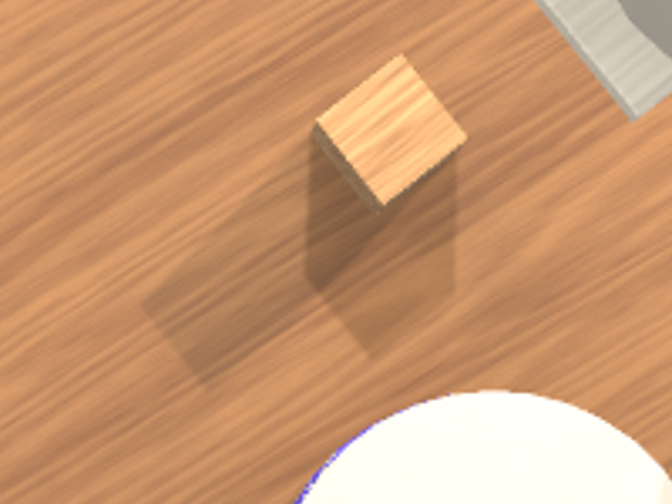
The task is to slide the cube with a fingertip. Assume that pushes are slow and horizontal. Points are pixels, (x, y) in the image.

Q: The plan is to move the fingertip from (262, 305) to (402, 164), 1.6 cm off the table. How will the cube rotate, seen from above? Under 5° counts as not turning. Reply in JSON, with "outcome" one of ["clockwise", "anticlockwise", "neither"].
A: {"outcome": "anticlockwise"}
